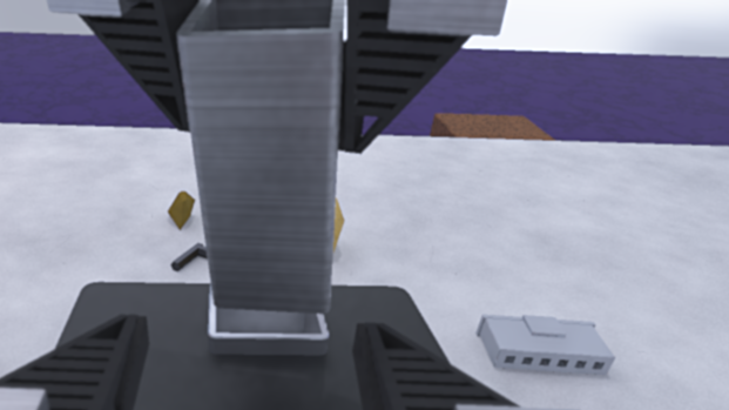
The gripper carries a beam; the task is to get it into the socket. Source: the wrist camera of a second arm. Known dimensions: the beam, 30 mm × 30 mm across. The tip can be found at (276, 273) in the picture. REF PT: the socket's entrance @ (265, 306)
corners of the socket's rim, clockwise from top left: (216, 282), (308, 283), (322, 334), (215, 333)
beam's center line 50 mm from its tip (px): (269, 92)
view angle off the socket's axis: 60 deg
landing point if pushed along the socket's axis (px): (272, 327)
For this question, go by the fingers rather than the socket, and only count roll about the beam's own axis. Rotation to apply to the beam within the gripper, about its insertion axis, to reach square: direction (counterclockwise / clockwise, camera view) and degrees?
clockwise, 14°
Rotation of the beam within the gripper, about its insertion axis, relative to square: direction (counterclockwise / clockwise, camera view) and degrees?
counterclockwise, 14°
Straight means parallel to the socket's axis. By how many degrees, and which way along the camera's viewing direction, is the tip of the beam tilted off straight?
13° away from the camera
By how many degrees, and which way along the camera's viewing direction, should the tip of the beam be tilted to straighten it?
13° toward the camera
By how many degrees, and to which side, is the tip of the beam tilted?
5° to the right
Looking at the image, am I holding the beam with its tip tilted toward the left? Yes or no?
No
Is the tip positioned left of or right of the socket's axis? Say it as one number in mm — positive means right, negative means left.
2.4
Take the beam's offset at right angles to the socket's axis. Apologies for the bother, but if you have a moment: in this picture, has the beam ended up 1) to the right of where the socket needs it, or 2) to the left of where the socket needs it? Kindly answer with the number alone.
1
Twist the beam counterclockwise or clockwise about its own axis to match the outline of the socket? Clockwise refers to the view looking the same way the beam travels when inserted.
counterclockwise
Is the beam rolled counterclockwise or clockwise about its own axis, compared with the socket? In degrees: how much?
clockwise, 11 deg
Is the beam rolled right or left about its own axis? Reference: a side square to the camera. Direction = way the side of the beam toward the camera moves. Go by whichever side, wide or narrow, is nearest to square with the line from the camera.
left
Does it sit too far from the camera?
No.
